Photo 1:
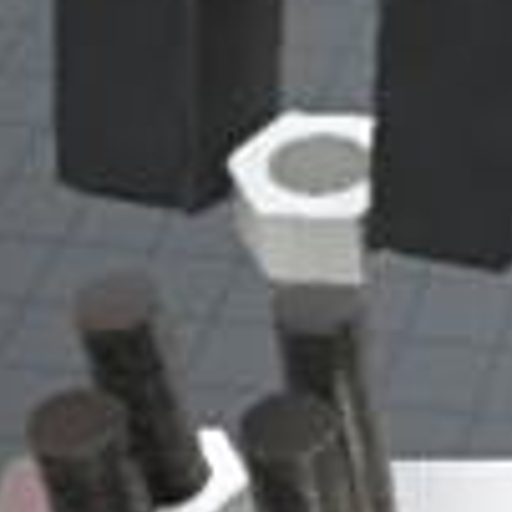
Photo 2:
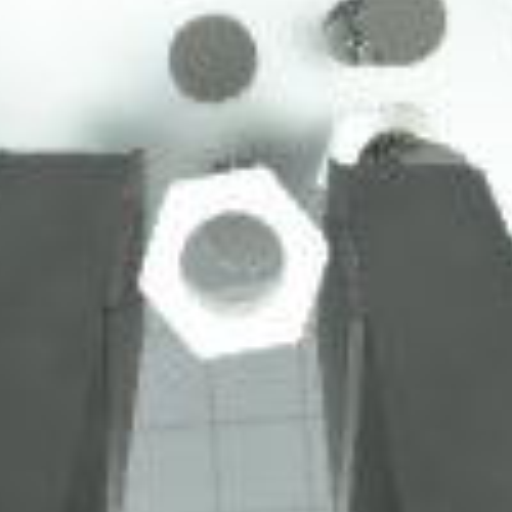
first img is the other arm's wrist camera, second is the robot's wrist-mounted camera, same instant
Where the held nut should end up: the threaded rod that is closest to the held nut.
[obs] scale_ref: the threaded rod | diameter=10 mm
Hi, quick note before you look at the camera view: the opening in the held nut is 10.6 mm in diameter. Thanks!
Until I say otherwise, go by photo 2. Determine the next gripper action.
Swing the held nut's rear end 2 degrees right, pivoting on its leading end. Shift the held nut 1.7 mm right and 1.7 mm up in the image. Then guide it straight on.
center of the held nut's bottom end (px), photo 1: (328, 233)
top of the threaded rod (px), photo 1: (317, 301)
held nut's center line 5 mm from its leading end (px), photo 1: (323, 193)
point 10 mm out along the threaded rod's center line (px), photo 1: (303, 223)
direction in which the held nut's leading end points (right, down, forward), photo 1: [-0.03, 0.68, 0.73]
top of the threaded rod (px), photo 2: (246, 226)
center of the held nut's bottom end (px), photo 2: (233, 251)
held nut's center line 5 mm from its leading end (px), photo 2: (233, 259)
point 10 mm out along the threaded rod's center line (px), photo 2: (251, 238)
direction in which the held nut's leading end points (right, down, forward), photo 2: [0.02, -0.03, 1.00]
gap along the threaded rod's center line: 7.8 mm
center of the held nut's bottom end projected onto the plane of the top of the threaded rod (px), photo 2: (229, 241)
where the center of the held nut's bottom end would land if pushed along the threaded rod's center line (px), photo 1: (338, 294)
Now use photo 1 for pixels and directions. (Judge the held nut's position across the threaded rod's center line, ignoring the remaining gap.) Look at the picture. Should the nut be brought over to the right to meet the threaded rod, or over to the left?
left
